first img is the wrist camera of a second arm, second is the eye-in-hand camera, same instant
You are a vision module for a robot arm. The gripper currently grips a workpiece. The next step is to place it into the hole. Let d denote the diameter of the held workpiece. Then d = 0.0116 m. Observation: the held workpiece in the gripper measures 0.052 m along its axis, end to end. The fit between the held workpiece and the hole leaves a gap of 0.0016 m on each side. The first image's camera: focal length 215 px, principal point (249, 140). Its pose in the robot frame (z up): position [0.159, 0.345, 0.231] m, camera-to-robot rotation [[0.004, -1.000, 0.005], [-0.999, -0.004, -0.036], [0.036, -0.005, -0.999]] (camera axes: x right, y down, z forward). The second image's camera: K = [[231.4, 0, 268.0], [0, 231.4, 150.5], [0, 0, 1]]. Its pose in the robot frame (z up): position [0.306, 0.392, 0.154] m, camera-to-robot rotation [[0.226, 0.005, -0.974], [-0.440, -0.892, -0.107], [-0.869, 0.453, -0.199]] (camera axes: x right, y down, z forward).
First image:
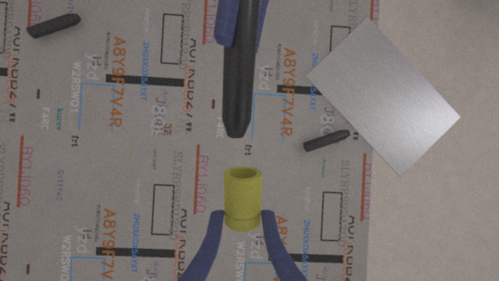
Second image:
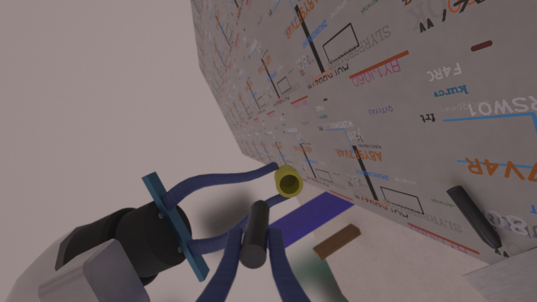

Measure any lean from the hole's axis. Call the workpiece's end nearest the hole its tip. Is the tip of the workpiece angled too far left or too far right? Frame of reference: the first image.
Too far left

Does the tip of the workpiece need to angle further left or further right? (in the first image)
Further right

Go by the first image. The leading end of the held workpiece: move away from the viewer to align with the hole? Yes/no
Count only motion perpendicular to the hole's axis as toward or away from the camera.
Yes

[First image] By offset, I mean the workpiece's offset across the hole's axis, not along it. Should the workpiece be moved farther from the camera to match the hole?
Yes

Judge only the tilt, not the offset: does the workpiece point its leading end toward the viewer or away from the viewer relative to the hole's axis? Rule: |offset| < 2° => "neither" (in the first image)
Away
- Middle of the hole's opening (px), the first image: (242, 172)
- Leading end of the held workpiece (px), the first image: (235, 135)
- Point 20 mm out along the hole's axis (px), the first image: (243, 135)
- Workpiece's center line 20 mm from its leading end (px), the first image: (238, 84)
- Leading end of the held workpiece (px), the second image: (260, 204)
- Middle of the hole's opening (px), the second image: (289, 184)
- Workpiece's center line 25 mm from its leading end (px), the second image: (257, 224)
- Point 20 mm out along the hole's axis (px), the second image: (292, 192)
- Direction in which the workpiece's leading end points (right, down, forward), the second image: [0.03, -0.19, 0.98]
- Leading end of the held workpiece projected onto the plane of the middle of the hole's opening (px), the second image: (261, 193)
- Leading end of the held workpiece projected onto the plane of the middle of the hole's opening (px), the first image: (235, 191)
